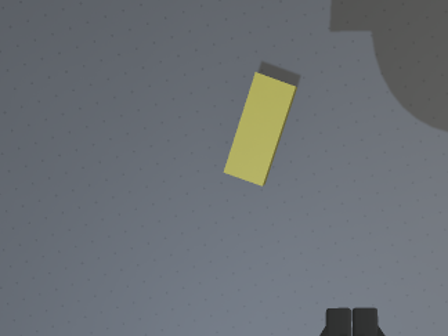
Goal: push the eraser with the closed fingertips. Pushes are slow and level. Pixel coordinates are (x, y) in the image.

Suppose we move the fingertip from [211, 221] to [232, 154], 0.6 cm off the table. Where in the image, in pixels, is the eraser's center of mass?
[260, 129]

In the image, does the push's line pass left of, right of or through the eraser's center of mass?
Left of it

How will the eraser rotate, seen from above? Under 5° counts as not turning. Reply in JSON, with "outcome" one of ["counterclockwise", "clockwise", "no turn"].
{"outcome": "clockwise"}
